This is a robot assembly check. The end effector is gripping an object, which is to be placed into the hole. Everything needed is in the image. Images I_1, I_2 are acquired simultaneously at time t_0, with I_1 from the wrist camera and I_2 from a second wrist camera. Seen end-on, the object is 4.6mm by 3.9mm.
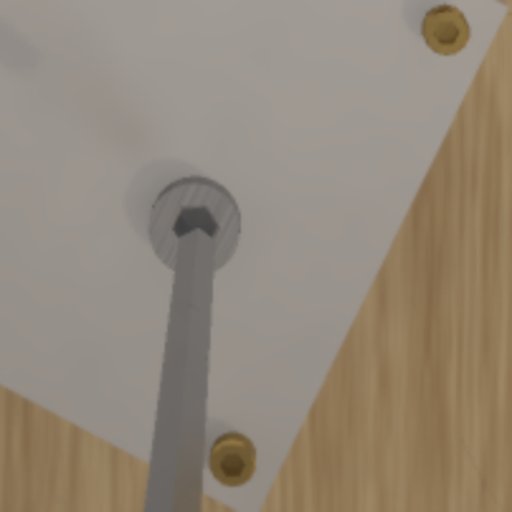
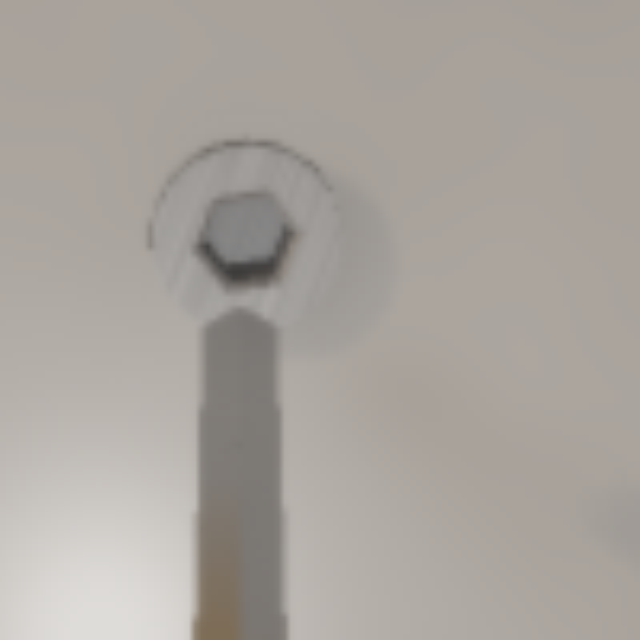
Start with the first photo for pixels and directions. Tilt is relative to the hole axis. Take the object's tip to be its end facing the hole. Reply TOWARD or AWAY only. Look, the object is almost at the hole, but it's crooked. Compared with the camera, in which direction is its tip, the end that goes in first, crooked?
AWAY
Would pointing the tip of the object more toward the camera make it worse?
No
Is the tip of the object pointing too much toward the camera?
No
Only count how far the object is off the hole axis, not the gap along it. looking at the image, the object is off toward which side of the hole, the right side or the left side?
the right side
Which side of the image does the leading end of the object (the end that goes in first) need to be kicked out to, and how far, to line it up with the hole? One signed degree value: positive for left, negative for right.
-2.1°
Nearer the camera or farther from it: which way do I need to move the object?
Farther from it.
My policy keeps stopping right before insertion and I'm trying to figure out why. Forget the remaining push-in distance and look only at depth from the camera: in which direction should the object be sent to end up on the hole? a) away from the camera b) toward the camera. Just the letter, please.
a
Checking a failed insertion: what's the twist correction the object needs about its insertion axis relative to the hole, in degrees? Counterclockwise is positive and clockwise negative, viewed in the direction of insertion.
-21.3°
